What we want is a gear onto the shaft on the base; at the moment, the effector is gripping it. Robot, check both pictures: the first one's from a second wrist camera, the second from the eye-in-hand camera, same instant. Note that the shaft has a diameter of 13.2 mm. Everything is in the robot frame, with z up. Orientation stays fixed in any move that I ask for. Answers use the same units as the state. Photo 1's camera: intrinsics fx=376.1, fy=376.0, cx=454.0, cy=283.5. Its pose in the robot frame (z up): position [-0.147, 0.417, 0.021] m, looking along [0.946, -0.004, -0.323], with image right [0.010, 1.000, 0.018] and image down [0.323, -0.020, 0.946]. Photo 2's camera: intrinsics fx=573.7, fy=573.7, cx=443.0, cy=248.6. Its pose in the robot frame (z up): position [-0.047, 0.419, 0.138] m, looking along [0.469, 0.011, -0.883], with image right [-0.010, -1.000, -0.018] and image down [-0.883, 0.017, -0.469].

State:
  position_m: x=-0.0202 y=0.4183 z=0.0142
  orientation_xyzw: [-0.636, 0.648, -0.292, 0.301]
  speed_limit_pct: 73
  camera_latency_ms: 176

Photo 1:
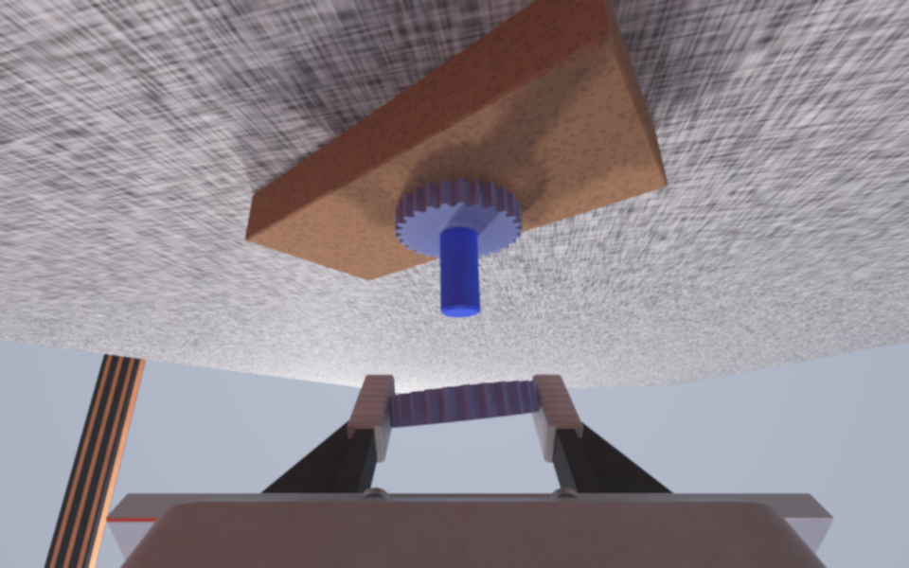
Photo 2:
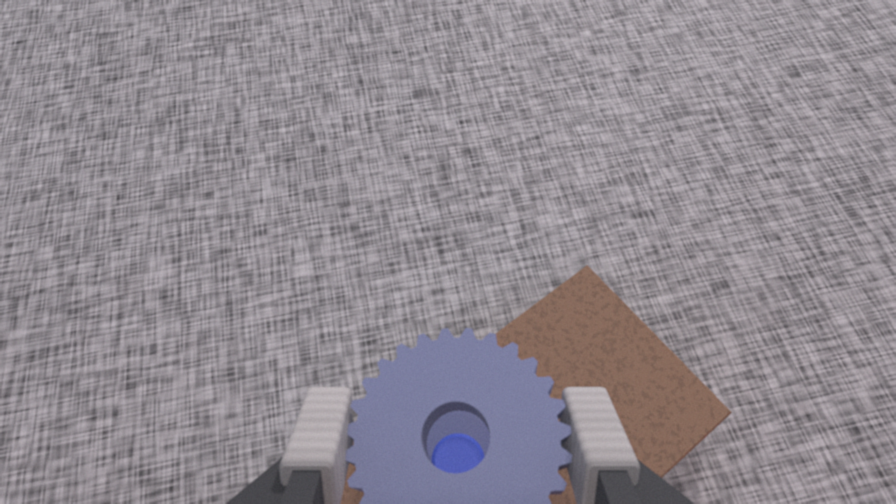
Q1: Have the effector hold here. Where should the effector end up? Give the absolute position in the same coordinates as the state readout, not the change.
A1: x=-0.0202 y=0.4183 z=0.0142
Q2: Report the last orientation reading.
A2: [-0.636, 0.648, -0.292, 0.301]
